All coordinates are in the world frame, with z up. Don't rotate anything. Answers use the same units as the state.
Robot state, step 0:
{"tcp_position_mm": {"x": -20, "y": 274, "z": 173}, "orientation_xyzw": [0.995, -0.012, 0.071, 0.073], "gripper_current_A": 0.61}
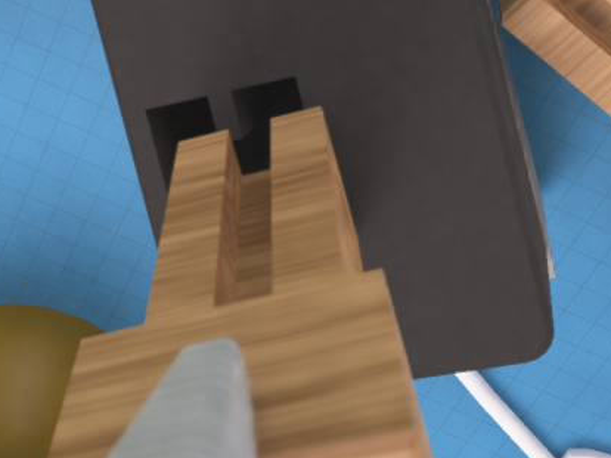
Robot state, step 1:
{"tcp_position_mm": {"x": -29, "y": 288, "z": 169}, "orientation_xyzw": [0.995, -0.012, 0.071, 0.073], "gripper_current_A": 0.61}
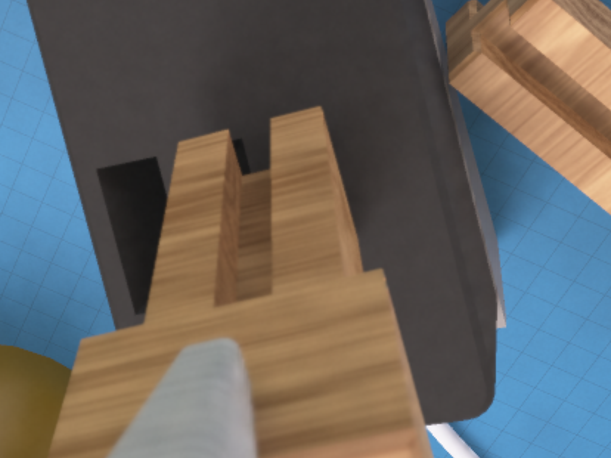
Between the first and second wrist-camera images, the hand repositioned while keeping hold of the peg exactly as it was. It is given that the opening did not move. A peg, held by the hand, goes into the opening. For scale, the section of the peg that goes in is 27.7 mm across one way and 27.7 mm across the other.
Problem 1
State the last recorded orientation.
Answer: [0.995, -0.012, 0.071, 0.073]
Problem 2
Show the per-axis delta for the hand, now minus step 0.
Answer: {"x": -9, "y": 14, "z": -4}
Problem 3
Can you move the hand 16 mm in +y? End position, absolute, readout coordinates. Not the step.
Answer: {"x": -29, "y": 304, "z": 169}
